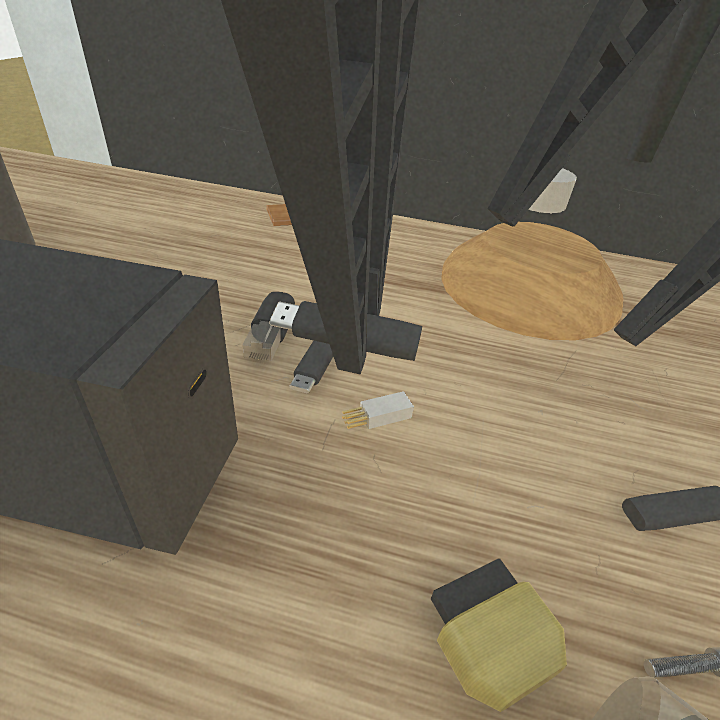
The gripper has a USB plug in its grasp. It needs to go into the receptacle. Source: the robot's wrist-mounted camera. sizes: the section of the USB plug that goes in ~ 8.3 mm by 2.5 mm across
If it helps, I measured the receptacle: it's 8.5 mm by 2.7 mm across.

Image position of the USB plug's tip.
(274, 313)

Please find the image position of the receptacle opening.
(198, 382)

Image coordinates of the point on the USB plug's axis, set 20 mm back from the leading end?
(342, 327)

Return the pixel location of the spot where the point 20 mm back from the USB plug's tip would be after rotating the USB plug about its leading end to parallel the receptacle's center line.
(343, 325)

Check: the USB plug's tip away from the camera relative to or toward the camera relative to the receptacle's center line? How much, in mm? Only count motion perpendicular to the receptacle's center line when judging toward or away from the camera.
Away, 21.9 mm

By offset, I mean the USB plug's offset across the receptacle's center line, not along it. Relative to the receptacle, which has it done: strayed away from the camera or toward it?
away

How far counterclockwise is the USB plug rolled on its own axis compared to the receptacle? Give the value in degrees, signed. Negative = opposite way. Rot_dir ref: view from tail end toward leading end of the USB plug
17

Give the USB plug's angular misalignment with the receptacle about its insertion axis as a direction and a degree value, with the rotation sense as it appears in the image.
anticlockwise 17 deg

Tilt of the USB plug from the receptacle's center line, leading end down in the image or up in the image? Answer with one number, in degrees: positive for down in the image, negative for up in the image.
-2

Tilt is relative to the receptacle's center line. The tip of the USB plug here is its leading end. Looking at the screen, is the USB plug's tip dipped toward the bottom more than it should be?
No
